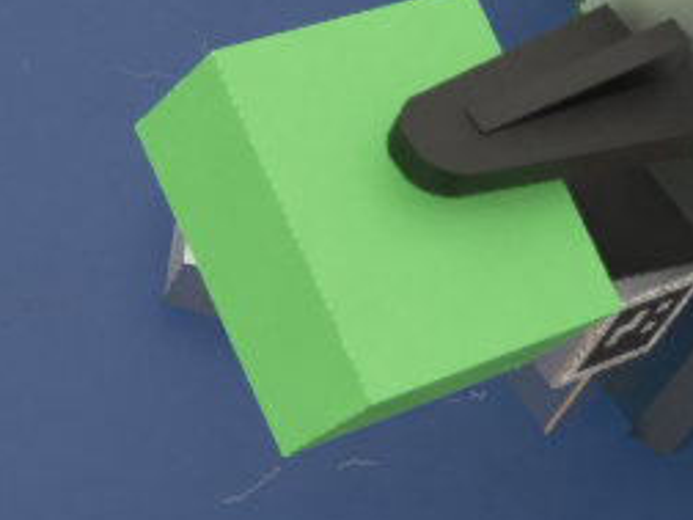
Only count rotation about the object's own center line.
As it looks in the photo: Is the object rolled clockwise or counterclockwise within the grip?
Clockwise
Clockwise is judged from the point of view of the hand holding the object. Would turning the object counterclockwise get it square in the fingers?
No
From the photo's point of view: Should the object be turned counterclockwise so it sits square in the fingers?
Yes
